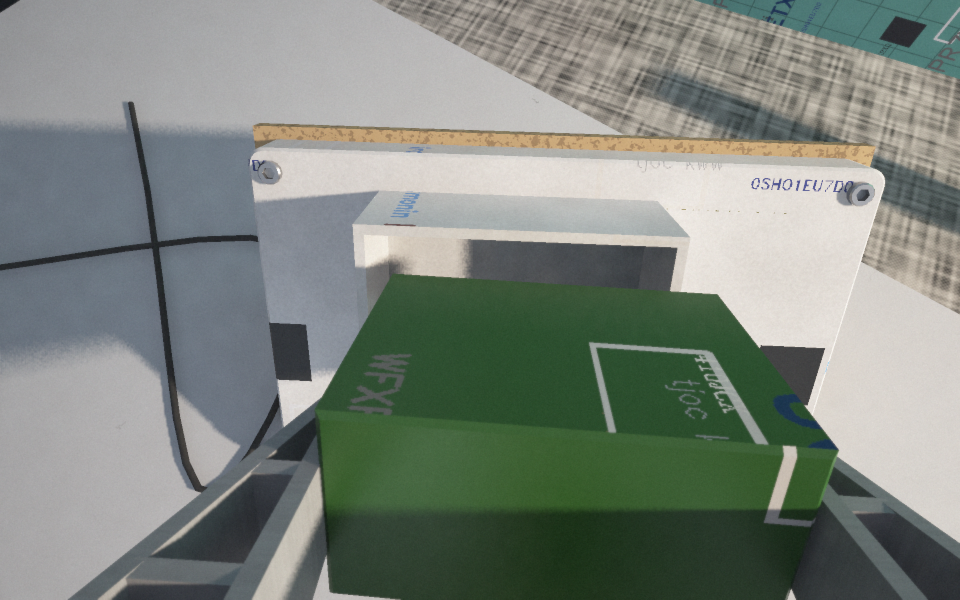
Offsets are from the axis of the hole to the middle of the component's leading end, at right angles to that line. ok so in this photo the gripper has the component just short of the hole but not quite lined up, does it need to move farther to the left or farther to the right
farther to the left

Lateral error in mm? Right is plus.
5.4 mm

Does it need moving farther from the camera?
No.

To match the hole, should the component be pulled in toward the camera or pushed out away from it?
Pulled in
